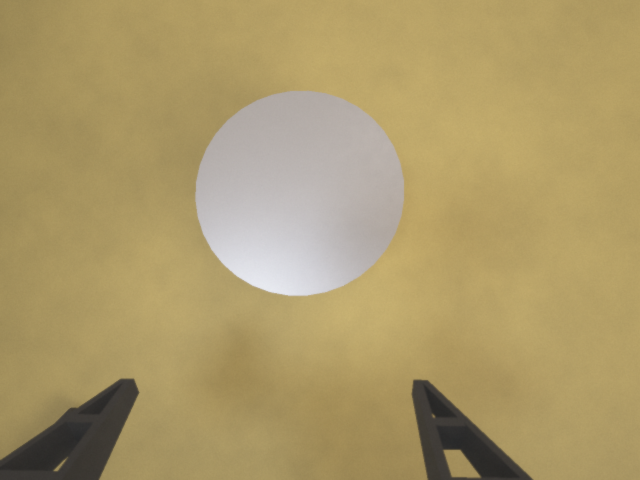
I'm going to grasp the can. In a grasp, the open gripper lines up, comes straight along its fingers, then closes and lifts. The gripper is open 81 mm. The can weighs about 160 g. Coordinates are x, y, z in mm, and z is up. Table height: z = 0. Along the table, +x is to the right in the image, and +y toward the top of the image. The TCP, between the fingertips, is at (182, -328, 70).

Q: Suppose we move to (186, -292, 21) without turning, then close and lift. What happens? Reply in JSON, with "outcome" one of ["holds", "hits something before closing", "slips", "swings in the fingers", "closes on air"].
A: {"outcome": "slips"}

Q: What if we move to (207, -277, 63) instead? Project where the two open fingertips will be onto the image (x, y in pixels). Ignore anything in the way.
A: (231, 219) and (482, 215)
